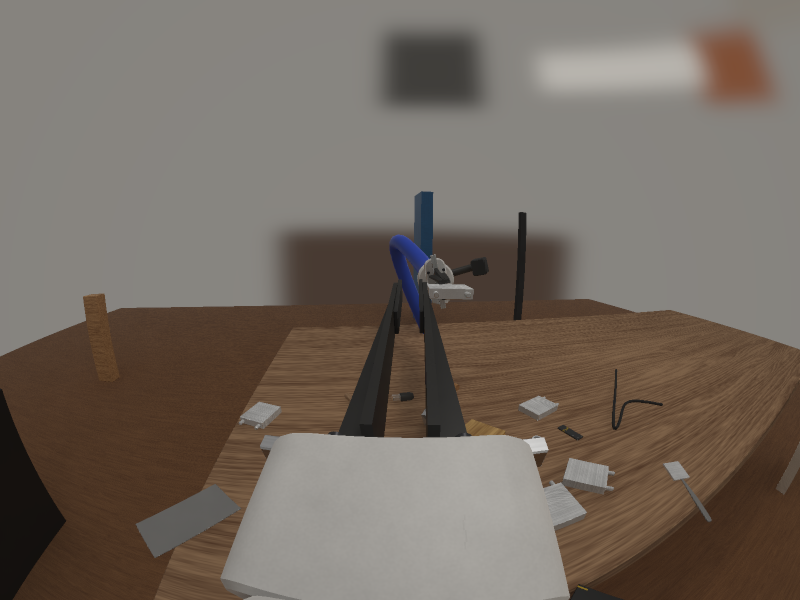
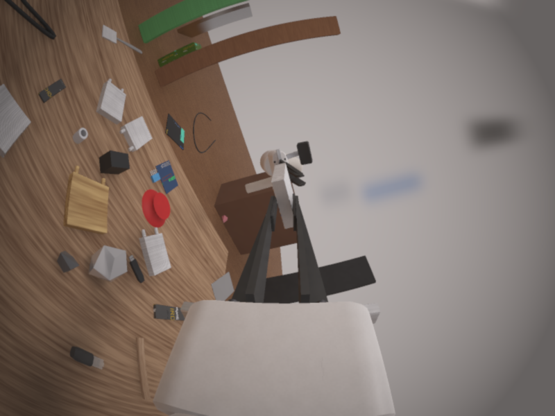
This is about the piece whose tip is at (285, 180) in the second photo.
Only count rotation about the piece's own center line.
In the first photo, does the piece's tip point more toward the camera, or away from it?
toward

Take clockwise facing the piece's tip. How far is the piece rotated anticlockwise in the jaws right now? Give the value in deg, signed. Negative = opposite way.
-12

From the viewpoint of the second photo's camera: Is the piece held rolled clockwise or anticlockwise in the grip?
anticlockwise
